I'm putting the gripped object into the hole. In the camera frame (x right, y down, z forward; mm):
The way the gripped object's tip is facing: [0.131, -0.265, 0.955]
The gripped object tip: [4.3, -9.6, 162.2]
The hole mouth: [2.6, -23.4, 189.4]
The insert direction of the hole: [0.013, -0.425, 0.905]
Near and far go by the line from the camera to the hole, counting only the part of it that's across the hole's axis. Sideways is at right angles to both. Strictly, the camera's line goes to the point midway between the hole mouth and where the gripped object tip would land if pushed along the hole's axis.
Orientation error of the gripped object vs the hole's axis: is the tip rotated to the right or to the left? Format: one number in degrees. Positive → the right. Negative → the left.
7
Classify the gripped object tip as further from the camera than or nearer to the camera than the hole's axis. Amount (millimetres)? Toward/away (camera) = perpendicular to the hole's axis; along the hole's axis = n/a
0.9 mm further
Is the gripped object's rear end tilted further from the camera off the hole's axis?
no
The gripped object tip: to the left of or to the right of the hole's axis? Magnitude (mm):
2.1 mm right
